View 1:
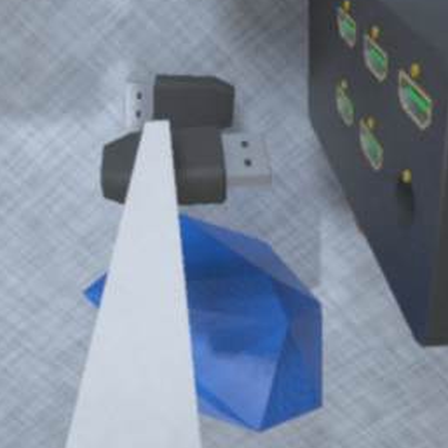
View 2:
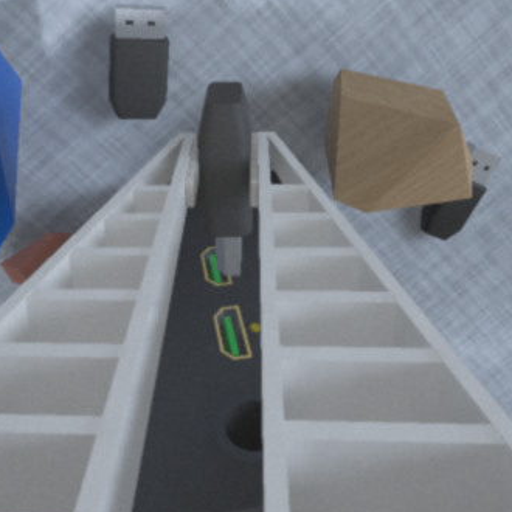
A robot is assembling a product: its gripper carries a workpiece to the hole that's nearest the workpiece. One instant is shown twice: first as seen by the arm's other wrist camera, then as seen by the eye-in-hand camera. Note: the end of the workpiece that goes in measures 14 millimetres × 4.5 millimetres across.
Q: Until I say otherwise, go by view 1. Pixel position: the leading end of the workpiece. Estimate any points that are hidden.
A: [267, 160]
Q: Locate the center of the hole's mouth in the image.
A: [370, 147]
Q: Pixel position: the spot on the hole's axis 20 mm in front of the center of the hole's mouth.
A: [272, 153]
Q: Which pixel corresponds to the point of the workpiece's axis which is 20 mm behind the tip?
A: [169, 166]
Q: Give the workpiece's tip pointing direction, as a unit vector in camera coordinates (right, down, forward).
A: [1.00, -0.06, -0.05]
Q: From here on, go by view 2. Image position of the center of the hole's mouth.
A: [231, 331]
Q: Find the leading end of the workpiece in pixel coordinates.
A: [229, 253]
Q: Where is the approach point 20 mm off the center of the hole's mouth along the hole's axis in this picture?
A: [228, 251]
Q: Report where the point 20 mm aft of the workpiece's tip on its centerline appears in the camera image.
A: [226, 161]
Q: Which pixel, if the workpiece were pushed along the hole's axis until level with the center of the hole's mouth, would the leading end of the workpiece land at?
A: [232, 342]
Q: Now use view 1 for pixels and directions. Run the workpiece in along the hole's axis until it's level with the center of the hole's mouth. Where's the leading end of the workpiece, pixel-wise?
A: [374, 154]
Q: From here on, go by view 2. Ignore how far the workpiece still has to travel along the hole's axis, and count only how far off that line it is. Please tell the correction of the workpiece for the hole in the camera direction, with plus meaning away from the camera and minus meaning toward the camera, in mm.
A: +3.1 mm
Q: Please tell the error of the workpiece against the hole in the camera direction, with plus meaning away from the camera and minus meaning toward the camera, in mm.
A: -3.1 mm
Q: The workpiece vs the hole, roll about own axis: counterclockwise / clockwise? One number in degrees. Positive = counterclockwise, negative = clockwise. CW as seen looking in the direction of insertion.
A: -12
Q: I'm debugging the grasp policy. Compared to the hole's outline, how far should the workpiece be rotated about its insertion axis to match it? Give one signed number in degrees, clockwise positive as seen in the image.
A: -12°
